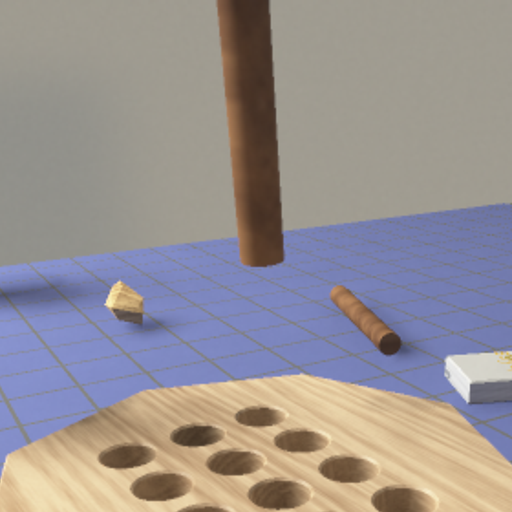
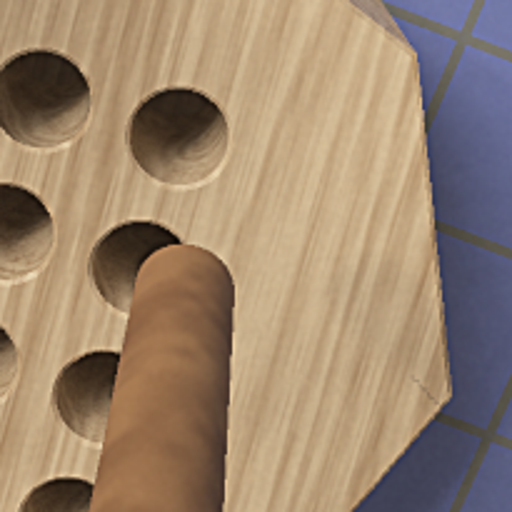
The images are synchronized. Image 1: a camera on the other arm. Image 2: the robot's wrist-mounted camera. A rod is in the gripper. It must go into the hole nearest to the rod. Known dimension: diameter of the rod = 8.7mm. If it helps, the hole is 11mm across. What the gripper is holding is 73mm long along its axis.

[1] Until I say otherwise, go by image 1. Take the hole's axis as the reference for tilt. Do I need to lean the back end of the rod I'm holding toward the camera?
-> No.
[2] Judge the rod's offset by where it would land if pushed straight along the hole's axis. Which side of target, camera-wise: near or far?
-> Near.
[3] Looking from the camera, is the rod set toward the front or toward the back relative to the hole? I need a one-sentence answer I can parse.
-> It is set toward the front.
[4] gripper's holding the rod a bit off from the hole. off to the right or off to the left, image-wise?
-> to the right
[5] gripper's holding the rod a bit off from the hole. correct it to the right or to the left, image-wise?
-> to the left
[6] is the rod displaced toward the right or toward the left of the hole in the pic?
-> toward the right
